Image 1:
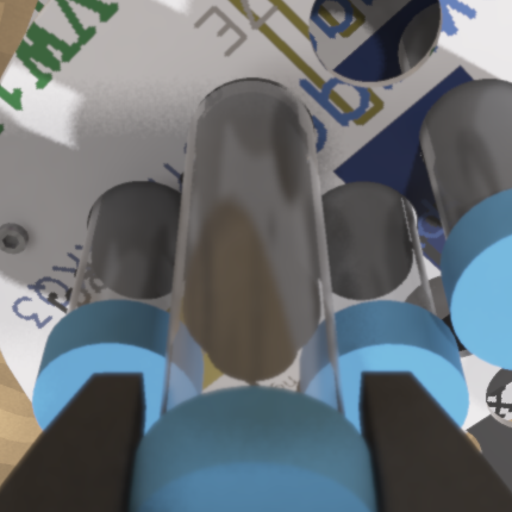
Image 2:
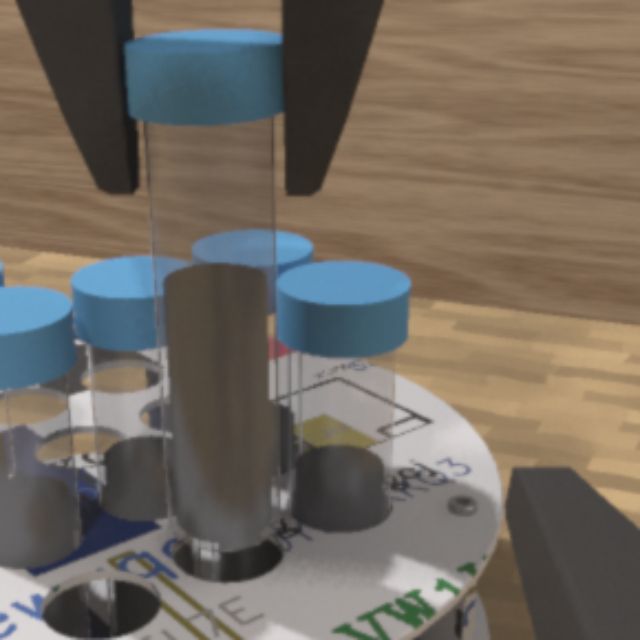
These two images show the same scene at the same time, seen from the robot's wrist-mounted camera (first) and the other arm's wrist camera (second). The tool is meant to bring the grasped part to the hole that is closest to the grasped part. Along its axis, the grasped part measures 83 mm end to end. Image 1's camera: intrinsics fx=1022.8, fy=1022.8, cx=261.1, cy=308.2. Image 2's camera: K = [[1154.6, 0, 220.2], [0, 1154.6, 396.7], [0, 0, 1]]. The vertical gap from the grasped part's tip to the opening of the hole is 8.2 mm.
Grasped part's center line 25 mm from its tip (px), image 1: (251, 220)
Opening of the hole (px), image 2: (228, 551)
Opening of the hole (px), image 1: (252, 135)
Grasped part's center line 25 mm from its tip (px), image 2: (219, 397)
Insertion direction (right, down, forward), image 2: [0.03, 0.91, 0.42]
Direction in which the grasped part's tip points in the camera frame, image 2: [0.04, 0.91, 0.42]
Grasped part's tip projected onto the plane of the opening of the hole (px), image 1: (251, 113)
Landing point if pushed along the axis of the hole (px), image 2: (225, 563)
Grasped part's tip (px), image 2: (224, 524)
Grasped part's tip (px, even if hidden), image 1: (251, 136)
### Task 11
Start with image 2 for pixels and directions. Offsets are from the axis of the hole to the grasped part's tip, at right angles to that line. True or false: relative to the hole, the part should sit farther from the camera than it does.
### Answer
True
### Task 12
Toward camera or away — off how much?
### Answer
4.1 mm toward the camera.
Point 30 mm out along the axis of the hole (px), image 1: (251, 233)
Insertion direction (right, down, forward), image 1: [0.00, -0.61, 0.80]
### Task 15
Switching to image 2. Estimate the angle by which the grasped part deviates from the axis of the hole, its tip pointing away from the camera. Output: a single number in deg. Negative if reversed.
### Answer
0
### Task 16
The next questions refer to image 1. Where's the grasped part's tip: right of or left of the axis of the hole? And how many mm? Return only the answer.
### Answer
0.2 mm left
